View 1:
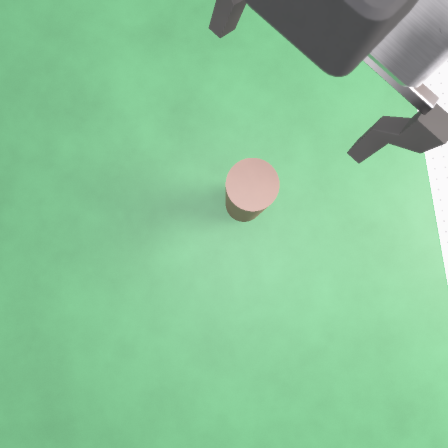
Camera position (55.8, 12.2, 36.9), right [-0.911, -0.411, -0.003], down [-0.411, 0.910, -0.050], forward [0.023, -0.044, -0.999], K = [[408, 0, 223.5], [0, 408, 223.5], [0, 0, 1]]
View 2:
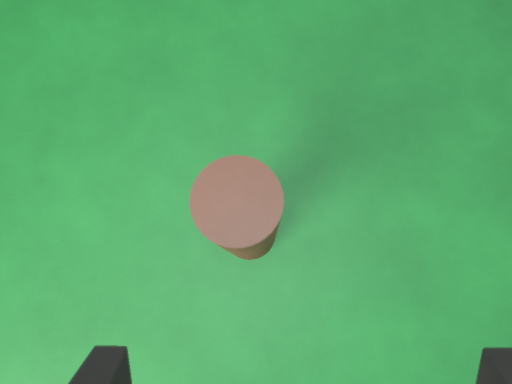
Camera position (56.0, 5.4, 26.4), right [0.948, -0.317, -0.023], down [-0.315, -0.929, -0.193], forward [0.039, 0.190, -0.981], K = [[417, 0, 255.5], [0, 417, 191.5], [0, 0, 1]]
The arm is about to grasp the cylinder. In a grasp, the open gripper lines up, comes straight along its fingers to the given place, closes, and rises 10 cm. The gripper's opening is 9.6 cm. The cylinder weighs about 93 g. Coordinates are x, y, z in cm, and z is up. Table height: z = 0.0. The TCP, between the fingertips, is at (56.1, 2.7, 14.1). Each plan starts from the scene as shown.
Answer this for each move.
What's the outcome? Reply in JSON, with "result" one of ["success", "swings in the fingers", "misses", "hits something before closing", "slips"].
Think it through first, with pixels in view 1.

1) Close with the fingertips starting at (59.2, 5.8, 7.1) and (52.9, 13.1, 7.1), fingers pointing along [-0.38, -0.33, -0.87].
Open fingertips: (219, 146) and (257, 271)
Their height above the table: 7.1 cm
Way in: clear.
The fingers overlap it by 2.6 cm from their tips.
Width at the pads: 3.0 cm
Once gripped, the pads press on it about 20° from head-on.
Weight: about 93 g
Center of mass: (247, 195)
The pads can hold that.
Answer: {"result": "success"}

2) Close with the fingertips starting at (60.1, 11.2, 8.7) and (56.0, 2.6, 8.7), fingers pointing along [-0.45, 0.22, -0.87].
Open fingertips: (174, 205) and (279, 117)
Their height above the table: 8.7 cm
Way in: clear.
Between the pads: nothing. They close 0.3 cm to the side of it.
Answer: {"result": "misses"}

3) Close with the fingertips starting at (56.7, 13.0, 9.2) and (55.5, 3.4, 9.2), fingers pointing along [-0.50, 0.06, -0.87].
Open fingertips: (208, 248) and (281, 129)
Their height above the table: 9.2 cm
Way in: clear.
The fingers overlap it by 3.0 cm from their tips.
Width at the pads: 3.2 cm
Once gripped, the pads press on it head-on.
Weight: about 93 g
Center of mass: (247, 195)
The pads can hold that.
Answer: {"result": "success"}

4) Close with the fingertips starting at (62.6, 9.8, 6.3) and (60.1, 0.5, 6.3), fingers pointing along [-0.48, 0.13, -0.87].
Open fingertips: (156, 178) and (236, 82)
Their height above the table: 6.3 cm
Way in: clear.
Between the pads: nothing. They close 4.5 cm to the side of it.
Answer: {"result": "misses"}

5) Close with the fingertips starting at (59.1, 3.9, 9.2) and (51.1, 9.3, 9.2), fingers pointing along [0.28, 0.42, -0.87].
Open fingertips: (231, 115) and (306, 233)
Their height above the table: 9.2 cm
Way in: clear.
The fingers overlap it by 1.2 cm from their tips.
They meet a corner or a slope.
That's too steep for friction to hold.
Answer: {"result": "slips"}
